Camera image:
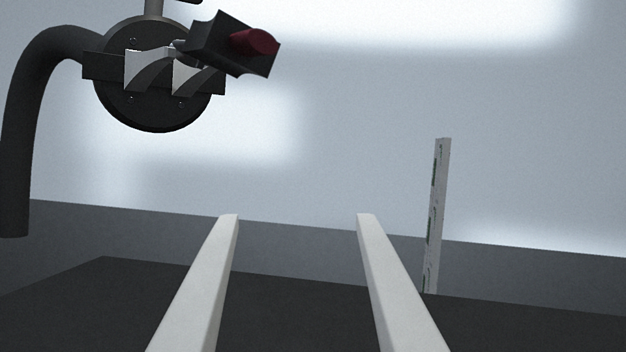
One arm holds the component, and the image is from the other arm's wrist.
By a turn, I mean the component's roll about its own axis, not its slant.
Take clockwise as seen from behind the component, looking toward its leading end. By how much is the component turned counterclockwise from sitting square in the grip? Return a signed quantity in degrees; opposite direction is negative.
17.1

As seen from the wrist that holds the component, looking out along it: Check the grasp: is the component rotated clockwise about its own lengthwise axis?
no

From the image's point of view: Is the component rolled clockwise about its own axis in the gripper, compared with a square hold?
yes

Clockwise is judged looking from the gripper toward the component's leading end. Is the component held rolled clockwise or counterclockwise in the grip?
counterclockwise
